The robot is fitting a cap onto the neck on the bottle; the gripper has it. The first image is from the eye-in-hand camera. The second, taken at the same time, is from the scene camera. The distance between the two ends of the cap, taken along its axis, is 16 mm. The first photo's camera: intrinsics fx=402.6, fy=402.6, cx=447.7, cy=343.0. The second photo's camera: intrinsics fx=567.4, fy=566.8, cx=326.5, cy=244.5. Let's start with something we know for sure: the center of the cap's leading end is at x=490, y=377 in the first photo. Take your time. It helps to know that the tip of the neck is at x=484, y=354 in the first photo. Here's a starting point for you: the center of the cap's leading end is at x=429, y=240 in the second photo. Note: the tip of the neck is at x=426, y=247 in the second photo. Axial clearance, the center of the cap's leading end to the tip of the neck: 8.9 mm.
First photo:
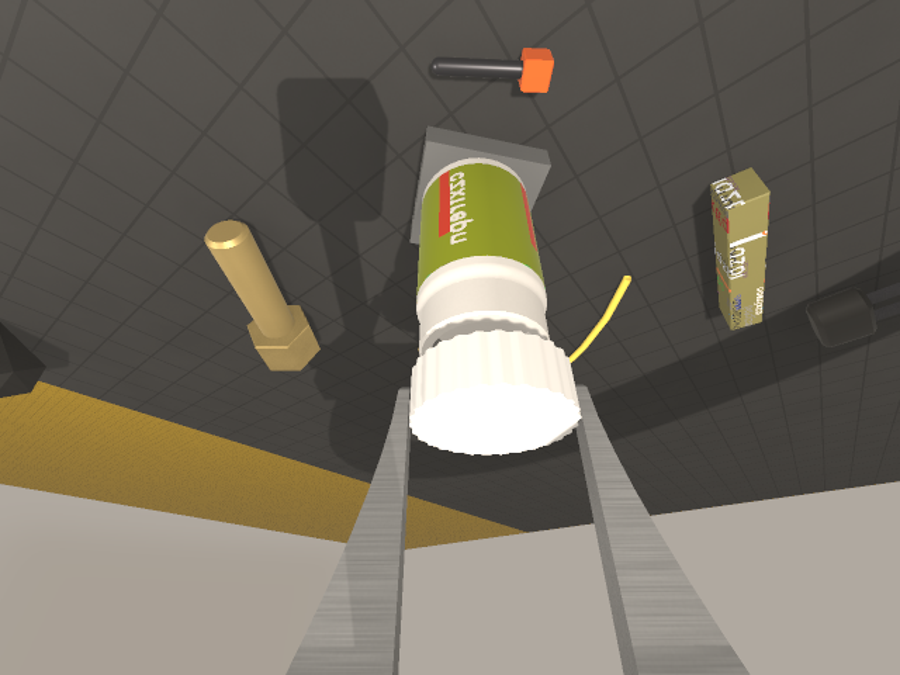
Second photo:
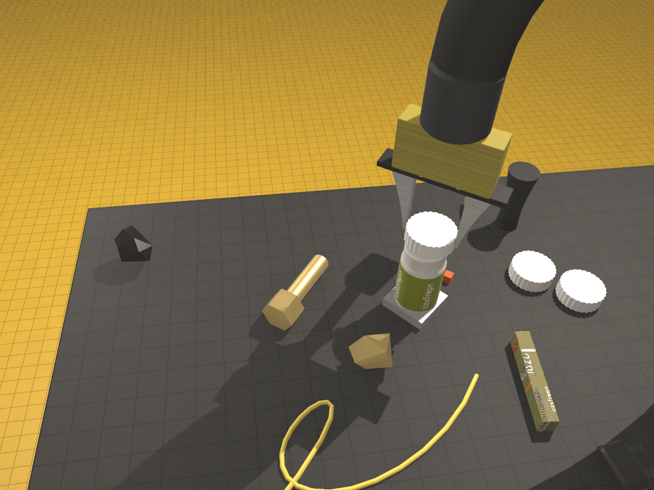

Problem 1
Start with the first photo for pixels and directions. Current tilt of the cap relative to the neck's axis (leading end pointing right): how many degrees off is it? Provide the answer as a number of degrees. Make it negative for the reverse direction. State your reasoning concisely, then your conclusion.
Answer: Leading end at x=490, y=377
10 mm back along its center line: x=492, y=405
If it were straight, that would be at x=492, y=405
The difference has a component of 0.0 px left
At about 3.34 px/mm, that's 0.0 / 3.34 = 0.0 mm
Its tail end leans asin(0.0 / 10) = 0° that way
Answer: 0
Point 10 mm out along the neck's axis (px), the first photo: x=485, y=380
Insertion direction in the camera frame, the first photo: [0.00, -0.82, 0.58]
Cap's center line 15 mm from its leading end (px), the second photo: x=431, y=229
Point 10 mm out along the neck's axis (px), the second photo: x=428, y=239
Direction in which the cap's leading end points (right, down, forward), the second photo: [-0.02, 0.70, 0.72]
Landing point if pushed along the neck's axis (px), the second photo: x=428, y=247
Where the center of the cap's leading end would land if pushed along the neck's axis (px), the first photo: x=488, y=353
